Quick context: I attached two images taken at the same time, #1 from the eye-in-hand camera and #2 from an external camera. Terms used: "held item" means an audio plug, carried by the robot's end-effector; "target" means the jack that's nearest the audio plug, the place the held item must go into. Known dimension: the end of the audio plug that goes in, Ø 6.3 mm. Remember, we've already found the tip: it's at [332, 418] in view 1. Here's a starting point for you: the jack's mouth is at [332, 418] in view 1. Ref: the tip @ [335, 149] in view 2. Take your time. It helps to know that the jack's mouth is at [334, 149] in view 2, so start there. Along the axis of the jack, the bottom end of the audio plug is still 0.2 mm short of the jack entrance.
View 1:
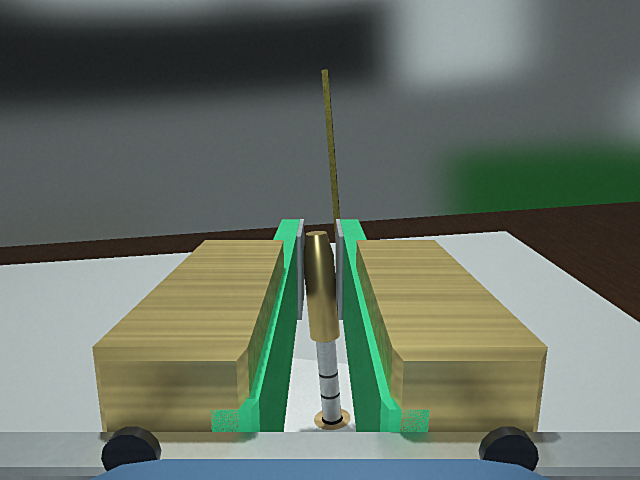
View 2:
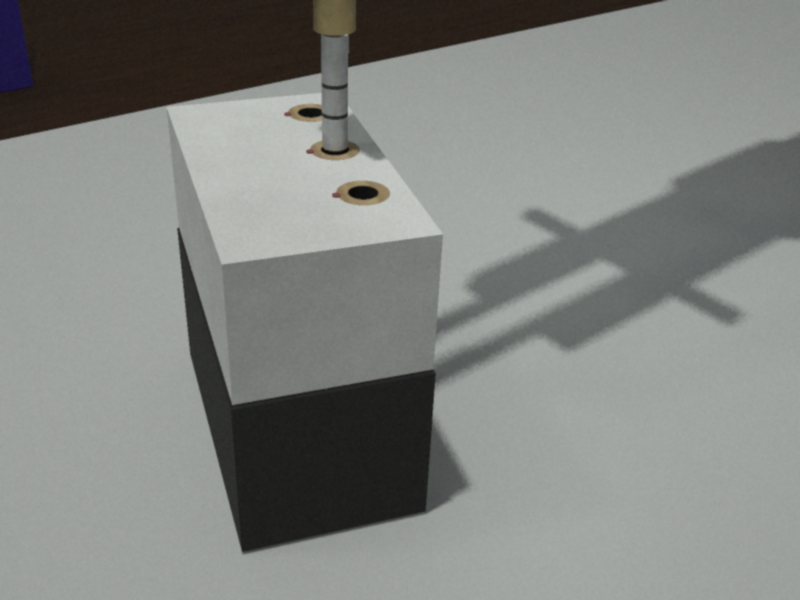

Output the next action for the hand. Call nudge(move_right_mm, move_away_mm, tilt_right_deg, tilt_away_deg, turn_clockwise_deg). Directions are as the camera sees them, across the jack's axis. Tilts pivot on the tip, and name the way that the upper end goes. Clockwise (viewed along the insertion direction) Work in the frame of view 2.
nudge(0.0, 0.0, 0, 0, 0)
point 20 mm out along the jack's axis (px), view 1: [327, 364]
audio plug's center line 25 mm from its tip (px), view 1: [326, 349]
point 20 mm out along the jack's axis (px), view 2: [335, 71]
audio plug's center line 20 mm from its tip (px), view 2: [334, 70]
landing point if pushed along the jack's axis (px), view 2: [335, 149]
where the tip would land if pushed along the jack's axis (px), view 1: [332, 418]
